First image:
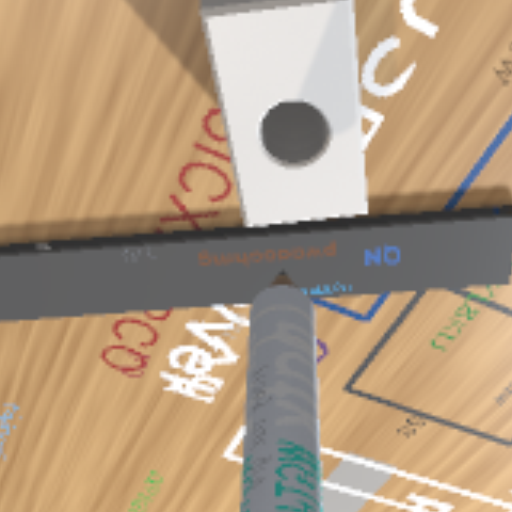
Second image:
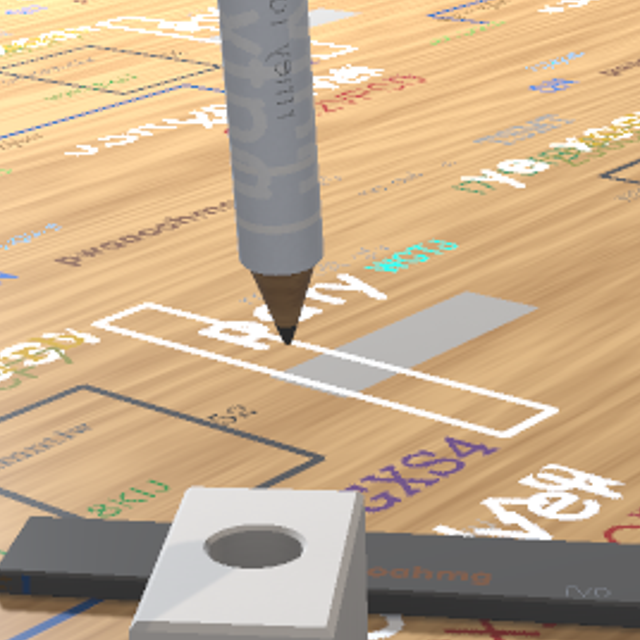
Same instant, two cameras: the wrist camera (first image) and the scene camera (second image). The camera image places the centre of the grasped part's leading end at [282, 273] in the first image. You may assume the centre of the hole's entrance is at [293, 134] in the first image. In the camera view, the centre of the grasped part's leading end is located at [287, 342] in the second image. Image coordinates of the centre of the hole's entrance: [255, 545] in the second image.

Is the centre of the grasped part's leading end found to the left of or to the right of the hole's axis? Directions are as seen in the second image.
Right
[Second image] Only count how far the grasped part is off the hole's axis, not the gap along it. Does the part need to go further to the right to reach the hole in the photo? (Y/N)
N
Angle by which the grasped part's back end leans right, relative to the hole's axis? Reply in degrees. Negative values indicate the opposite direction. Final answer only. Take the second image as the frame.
-2
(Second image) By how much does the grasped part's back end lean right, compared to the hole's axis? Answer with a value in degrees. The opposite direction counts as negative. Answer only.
-2
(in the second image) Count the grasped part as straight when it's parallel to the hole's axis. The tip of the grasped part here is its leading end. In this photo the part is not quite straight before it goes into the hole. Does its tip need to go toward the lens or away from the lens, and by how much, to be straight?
Toward the lens, 11°
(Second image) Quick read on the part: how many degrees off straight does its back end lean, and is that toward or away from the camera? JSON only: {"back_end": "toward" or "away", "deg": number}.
{"back_end": "toward", "deg": 11}
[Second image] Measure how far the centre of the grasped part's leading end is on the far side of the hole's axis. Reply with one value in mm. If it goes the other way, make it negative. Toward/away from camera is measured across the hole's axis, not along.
+10.6
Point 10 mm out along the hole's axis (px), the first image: [295, 165]
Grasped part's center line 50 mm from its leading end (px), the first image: [282, 434]
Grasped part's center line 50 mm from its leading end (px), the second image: [264, 29]
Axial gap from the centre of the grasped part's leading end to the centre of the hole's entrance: 27.4 mm
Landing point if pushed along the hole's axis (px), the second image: [293, 514]
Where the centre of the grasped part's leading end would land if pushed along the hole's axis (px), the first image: [280, 185]
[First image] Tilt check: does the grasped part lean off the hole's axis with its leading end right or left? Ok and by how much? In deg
Right, 1 degree
